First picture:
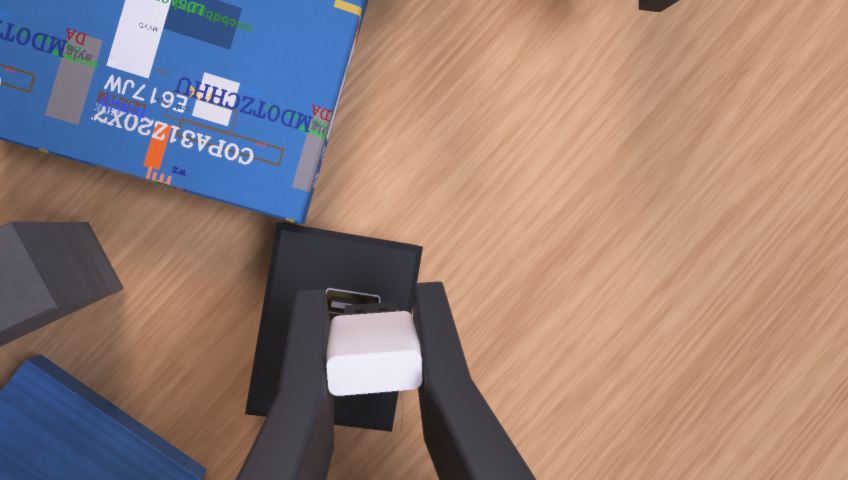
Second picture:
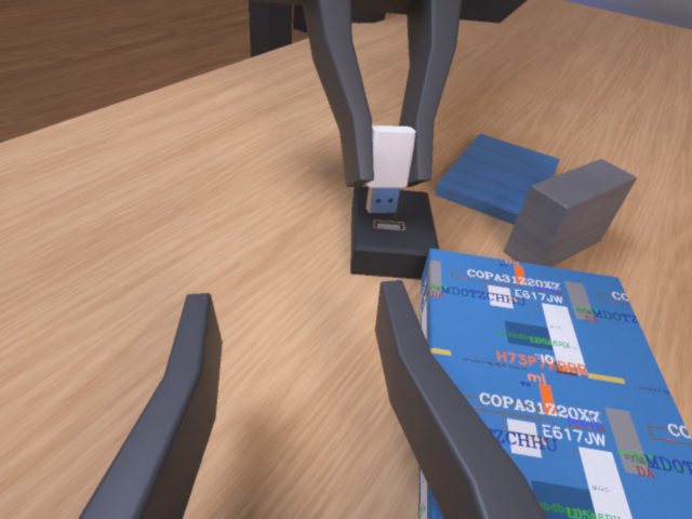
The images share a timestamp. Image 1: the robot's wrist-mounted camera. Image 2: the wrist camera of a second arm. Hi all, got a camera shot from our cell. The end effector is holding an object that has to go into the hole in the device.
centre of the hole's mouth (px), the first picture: (351, 303)
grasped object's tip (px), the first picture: (371, 312)
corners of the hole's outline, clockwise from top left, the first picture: (327, 289), (379, 297), (376, 318), (323, 310)
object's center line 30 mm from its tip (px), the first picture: (374, 362)
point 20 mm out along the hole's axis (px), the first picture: (353, 316)
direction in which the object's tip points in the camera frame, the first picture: [-0.12, -0.20, 0.97]
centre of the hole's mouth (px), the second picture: (389, 225)
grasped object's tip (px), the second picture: (381, 210)
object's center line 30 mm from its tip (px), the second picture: (391, 141)
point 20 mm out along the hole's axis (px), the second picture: (396, 185)
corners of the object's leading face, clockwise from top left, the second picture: (365, 208), (392, 208), (396, 212), (368, 213)
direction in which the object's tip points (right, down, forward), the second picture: [-0.10, 0.85, 0.52]
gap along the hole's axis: 6.9 mm
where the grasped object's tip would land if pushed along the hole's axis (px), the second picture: (378, 223)
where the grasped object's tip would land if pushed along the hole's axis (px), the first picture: (370, 308)
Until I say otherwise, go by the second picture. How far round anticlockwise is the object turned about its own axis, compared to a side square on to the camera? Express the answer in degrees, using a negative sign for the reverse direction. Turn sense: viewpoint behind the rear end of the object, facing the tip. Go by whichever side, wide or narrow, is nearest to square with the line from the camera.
+20
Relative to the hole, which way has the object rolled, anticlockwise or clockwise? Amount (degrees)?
anticlockwise, 13 degrees
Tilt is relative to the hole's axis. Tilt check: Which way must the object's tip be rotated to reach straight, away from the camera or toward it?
The tip must be rotated 10° away from the camera.
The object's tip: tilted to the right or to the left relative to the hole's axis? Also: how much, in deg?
right, 1 degree
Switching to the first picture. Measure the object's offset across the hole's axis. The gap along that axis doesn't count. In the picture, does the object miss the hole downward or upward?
It misses downward in the picture.
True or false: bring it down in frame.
False
